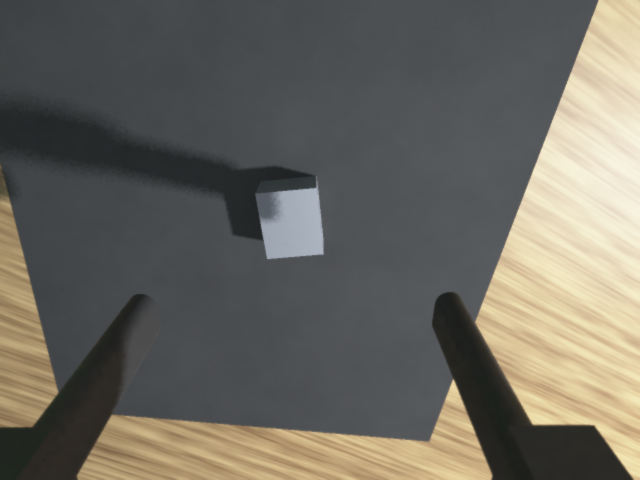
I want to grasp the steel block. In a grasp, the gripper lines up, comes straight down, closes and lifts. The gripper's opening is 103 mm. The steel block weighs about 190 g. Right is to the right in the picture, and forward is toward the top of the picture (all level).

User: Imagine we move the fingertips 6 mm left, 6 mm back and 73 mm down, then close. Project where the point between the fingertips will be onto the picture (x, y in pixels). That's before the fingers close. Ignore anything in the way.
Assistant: (293, 239)

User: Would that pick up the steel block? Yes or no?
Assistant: Yes

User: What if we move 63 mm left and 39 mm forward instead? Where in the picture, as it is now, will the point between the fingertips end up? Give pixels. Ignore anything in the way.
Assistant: (104, 216)

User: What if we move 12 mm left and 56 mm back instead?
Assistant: (271, 415)

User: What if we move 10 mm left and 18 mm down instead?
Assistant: (274, 286)

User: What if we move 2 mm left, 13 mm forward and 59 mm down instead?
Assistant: (297, 218)

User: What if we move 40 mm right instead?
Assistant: (402, 312)

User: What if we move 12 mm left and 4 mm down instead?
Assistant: (266, 305)

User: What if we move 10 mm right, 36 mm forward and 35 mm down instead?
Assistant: (321, 189)

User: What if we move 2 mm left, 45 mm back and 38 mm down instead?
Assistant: (299, 337)
